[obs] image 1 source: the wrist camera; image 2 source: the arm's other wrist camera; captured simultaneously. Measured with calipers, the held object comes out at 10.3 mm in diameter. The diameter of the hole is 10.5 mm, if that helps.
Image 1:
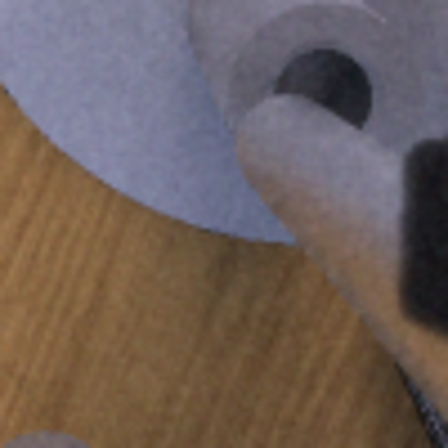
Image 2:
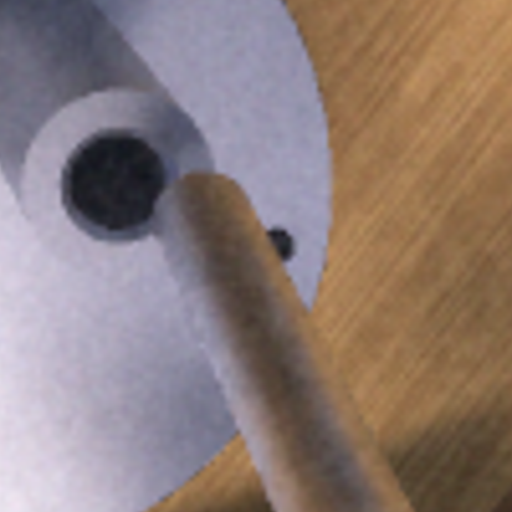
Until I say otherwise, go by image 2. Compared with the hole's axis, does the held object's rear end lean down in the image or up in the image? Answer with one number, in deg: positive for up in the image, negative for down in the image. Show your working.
Leading end at (202, 217)
50 mm back along its center line: (325, 474)
If it were straight, that would be at (347, 412)
The difference has a component of 59.5 px down in the image
At about 10.77 px/mm, that's 59.5 / 10.77 = 5.5 mm
Its rear end leans asin(5.5 / 50) = 6° that way, so its leading end points up in the image
Final answer: -6

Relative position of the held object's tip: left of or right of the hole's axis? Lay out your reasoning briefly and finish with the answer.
Leading end at (202, 217), hole at (120, 186)
Gap along the axis ≈ 12.2 mm
Pushed straight in, it lands at (174, 180)
Its miss has a component of 54.2 px right
Scale that way ≈ 9.37 px/mm
Offset = 54.2 / 9.37 = 5.8 mm
Final answer: Right

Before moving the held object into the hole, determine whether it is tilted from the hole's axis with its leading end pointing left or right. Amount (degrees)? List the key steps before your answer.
Leading end at (202, 217)
50 mm back along its center line: (325, 474)
If it were straight, that would be at (347, 412)
The difference has a component of 25.1 px left
At about 11.65 px/mm, that's 25.1 / 11.65 = 2.2 mm
Its rear end leans asin(2.2 / 50) = 3° that way, so its leading end points right
Final answer: 3° right
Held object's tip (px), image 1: (288, 148)
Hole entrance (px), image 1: (324, 101)
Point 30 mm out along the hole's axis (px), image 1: (380, 177)
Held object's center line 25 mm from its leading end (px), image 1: (332, 186)
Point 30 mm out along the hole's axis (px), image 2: (187, 285)
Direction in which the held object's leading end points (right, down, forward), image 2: [-0.34, -0.57, 0.75]
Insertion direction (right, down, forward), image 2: [-0.38, -0.47, 0.79]
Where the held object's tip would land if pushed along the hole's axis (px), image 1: (271, 118)
